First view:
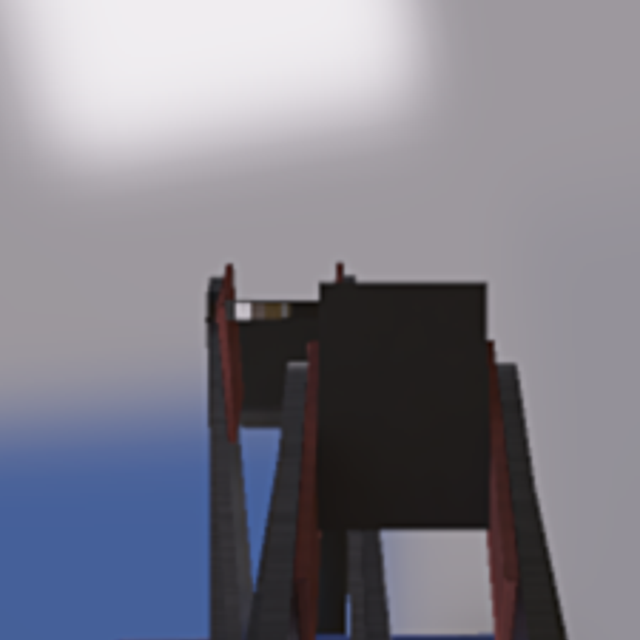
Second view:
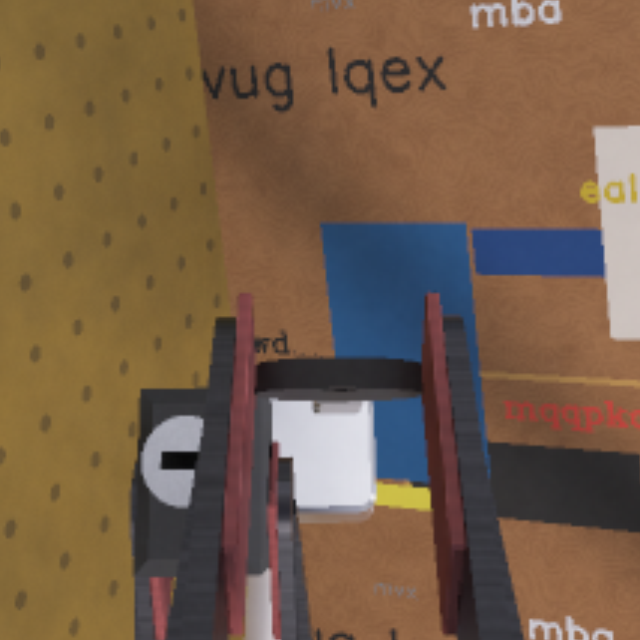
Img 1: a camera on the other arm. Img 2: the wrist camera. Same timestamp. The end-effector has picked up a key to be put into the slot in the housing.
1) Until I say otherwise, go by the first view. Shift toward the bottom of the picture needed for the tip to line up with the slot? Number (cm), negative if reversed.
0.7
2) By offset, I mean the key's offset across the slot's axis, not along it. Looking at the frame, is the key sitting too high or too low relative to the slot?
Too high
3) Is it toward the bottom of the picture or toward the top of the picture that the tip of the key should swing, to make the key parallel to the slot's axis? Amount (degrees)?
0°
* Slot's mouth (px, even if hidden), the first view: (412, 361)
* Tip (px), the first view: (257, 310)
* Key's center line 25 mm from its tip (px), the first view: (272, 309)
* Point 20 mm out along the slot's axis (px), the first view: (409, 355)
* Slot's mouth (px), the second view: (185, 460)
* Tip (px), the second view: (335, 406)
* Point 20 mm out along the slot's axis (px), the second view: (168, 455)
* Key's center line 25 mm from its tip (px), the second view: (337, 392)
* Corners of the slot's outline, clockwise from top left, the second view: (161, 451), (209, 451), (209, 469), (160, 470)
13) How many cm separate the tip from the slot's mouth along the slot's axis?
Unclear at this size: roughly 0 to 1 cm. A closer look would settle it.
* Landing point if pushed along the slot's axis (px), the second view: (335, 408)
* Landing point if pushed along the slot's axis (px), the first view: (254, 311)
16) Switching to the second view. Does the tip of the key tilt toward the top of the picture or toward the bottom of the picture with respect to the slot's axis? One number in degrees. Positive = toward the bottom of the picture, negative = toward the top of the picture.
0
